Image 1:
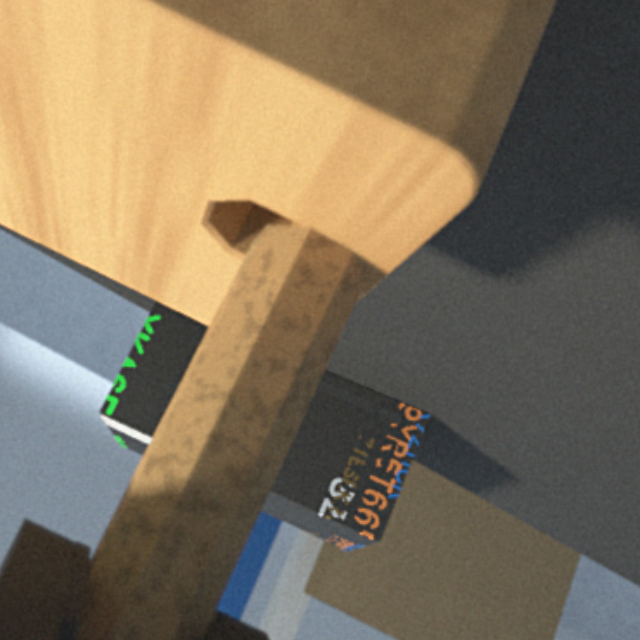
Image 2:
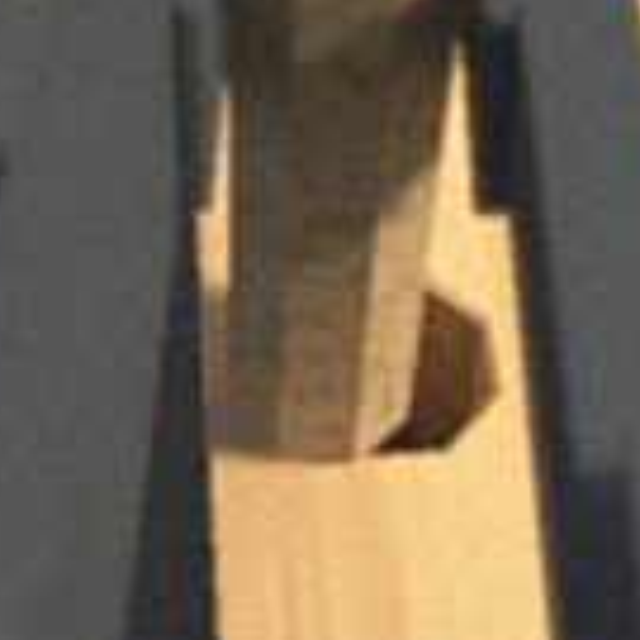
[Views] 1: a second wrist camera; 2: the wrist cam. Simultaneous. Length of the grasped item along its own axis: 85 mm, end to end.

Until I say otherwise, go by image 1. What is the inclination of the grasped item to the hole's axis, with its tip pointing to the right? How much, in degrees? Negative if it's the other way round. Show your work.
Tip at (307, 260)
30 mm back along its center line: (208, 467)
If it were straight, that would be at (211, 469)
The difference has a component of 4.2 px to the left
At about 8.43 px/mm, that's 4.2 / 8.43 = 0.5 mm
Its tail end leans asin(0.5 / 30) = 1° that way, so its tip points to the right
So: 1
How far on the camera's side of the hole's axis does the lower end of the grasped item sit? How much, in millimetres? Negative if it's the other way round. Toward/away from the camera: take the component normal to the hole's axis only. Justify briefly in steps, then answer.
Image 1: tip at (307, 260), hole at (261, 240)
Image 2: tip at (318, 380), hole at (396, 362)
Let g be the gap along the axis, d the offset away from image 1's camera, and s the offset to the right in image 1
s ≈ 6.7 mm
In image 1 it looks -0.2 mm out along the axis: 0.89 g + 0.45 d - 0.02 s = -0.2
In image 2 it looks -2.0 mm out along the axis: 0.49 g + 0.84 d - 0.22 s = -2.0
Solving: g = 0.3 mm, d = -0.8 mm
So: 0.8
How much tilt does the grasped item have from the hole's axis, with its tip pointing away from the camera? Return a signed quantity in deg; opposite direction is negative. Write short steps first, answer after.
If it were straight, the grasped item would be seen about 63° from end-on
It's seen about 62° from end-on
Its tail end leans 63 - 62 = 1° nearer to the camera, so its tip points further from the camera
So: 1
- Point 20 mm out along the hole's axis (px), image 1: (196, 372)
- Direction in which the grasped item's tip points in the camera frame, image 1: [0.45, -0.86, 0.25]
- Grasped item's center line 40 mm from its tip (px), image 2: (337, 89)
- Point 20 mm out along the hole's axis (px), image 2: (407, 226)
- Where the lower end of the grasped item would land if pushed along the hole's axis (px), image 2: (317, 382)
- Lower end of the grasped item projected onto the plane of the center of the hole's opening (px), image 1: (309, 258)
